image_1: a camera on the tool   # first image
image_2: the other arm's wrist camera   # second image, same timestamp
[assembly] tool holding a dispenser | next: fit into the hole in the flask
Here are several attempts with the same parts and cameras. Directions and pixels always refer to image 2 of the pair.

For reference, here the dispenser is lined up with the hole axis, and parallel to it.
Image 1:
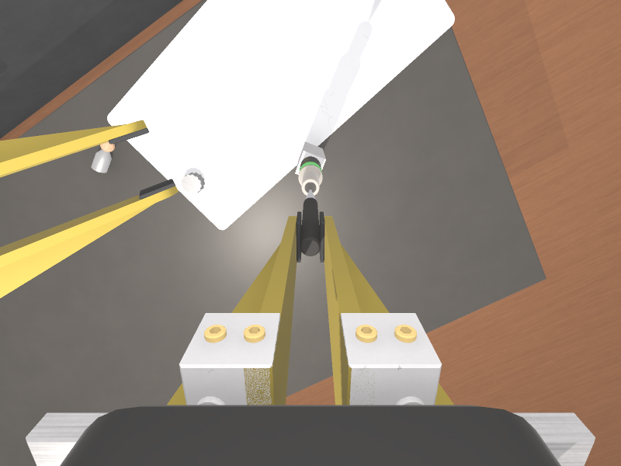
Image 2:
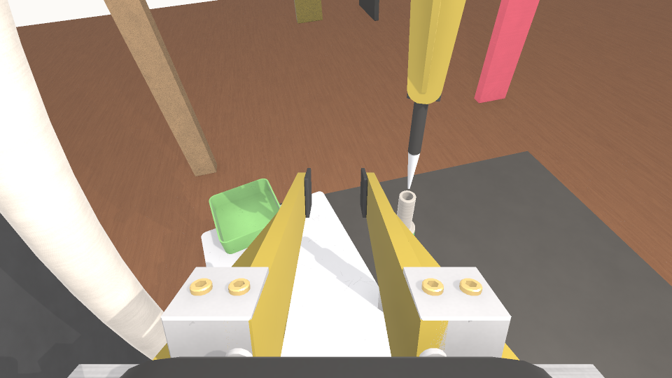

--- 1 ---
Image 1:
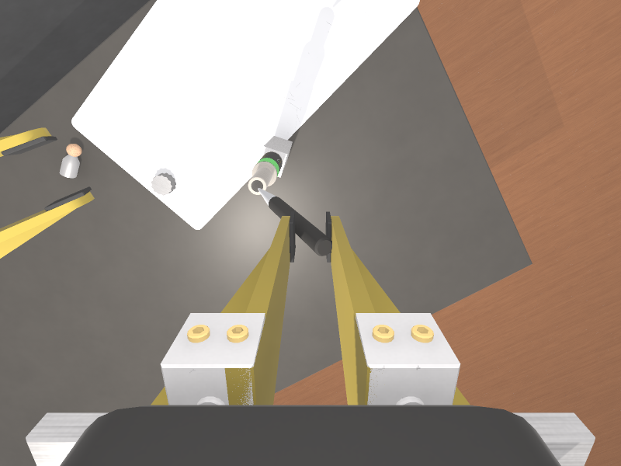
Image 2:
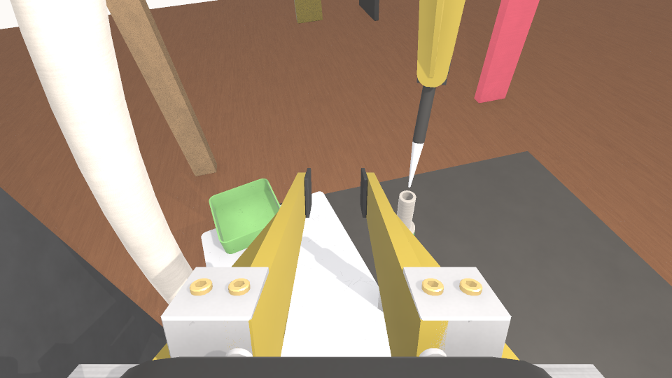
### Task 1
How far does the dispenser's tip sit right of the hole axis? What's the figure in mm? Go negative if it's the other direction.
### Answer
0.2
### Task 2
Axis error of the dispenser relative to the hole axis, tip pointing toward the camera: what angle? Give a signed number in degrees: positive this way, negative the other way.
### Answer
24
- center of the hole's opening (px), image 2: (407, 196)
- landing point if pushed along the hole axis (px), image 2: (408, 194)
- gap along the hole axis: 9.1 mm

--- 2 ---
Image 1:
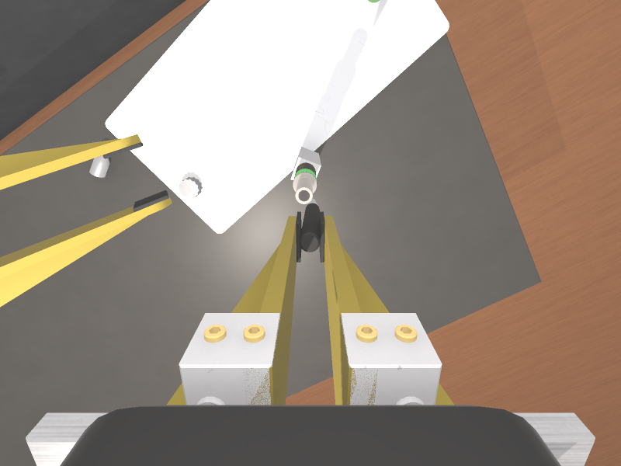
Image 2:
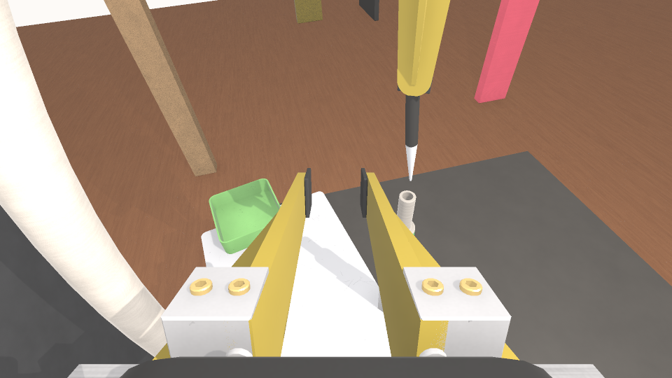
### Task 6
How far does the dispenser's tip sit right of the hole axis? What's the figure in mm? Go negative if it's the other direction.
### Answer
0.5
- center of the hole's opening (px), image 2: (407, 196)
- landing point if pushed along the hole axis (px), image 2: (409, 190)
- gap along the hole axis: 12.3 mm

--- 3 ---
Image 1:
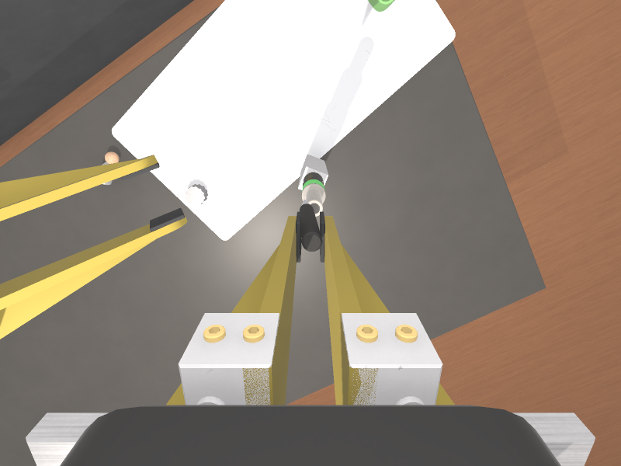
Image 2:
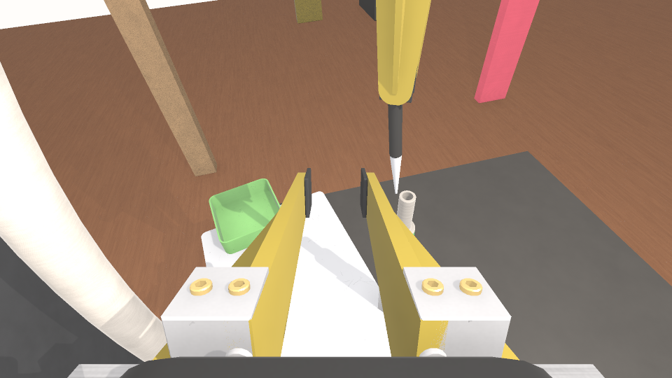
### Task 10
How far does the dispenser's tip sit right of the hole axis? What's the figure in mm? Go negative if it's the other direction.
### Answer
-10.0
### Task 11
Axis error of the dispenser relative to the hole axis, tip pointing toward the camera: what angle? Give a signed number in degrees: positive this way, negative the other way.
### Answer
3
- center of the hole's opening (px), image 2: (407, 196)
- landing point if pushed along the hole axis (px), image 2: (395, 200)
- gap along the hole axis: 9.6 mm

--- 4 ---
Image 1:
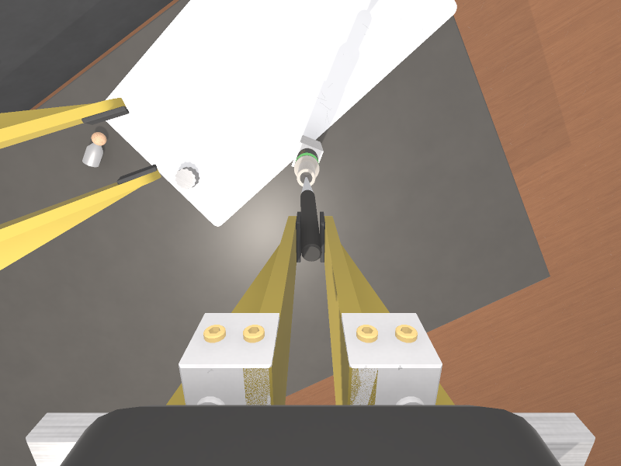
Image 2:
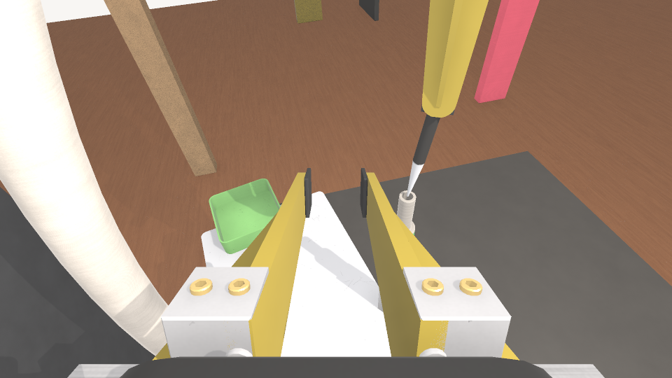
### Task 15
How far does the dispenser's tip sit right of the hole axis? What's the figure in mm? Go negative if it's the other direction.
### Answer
-0.1
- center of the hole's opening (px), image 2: (407, 196)
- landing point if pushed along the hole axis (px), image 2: (407, 196)
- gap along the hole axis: 0.3 mm

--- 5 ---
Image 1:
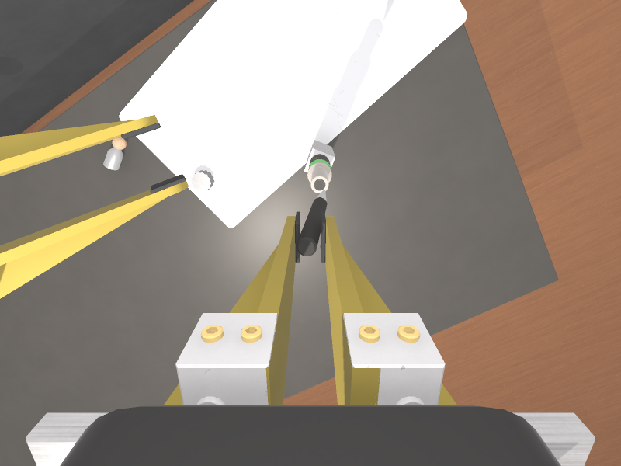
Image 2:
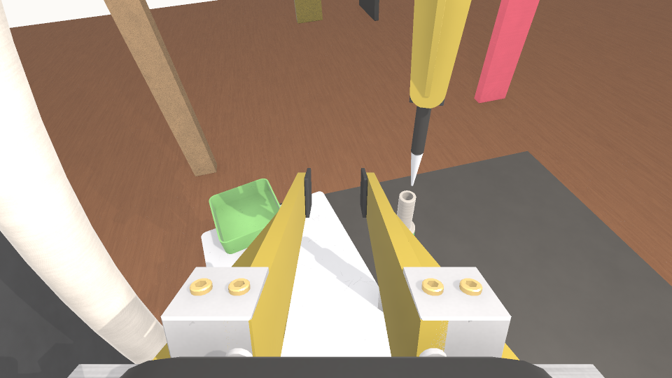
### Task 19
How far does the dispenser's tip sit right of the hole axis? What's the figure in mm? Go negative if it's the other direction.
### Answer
2.3
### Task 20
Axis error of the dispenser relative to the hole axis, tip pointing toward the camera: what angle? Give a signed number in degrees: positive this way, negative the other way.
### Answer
-5
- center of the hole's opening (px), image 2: (407, 196)
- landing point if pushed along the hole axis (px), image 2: (410, 193)
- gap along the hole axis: 11.0 mm
